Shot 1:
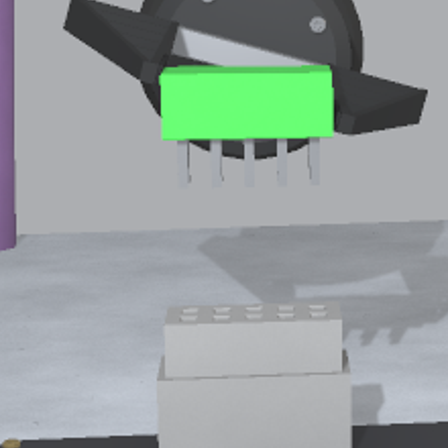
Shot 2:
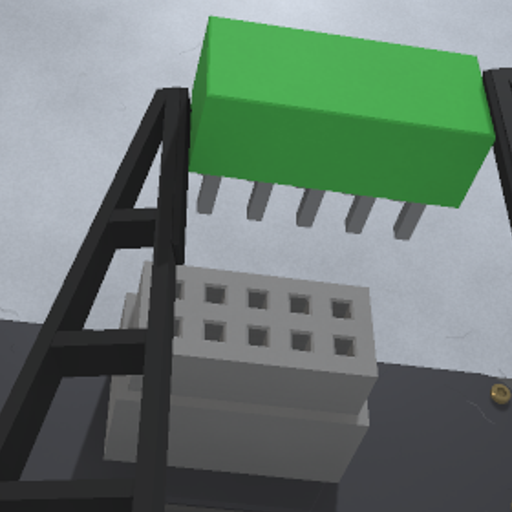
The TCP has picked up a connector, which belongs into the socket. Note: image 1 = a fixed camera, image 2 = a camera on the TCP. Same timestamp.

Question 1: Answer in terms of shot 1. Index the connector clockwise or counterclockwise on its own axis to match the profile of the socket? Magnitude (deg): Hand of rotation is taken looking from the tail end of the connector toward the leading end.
0°
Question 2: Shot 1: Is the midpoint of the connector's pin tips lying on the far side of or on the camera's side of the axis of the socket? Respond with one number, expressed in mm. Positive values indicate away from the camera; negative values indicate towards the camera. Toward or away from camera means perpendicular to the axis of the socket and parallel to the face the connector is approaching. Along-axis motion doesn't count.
0.2
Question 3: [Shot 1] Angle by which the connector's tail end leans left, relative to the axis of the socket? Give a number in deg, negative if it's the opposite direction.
0
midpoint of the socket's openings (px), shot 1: (254,313)
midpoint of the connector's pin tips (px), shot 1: (249,183)
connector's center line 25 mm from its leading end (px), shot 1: (247,84)
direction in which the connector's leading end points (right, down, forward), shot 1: [-0.01, 0.98, 0.17]
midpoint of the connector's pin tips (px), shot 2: (302,201)
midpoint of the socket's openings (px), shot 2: (258,317)
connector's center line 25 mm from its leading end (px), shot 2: (342,92)
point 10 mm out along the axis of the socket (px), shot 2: (269,285)
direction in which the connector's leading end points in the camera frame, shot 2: [-0.18, 0.71, 0.69]
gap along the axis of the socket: 33.5 mm
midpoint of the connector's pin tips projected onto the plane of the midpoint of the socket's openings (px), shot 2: (261,318)
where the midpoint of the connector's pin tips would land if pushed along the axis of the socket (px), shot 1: (252,312)
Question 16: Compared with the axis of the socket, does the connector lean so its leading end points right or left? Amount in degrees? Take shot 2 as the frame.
0°
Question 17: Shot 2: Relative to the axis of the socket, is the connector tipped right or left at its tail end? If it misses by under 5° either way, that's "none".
none
